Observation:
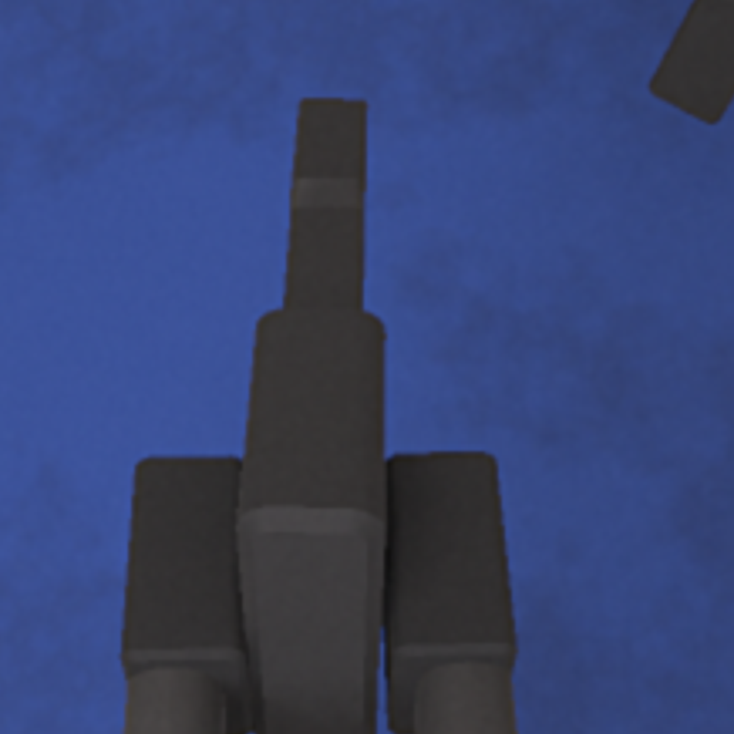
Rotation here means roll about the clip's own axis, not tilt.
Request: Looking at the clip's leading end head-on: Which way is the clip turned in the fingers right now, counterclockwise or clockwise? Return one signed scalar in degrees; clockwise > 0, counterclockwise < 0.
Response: 0
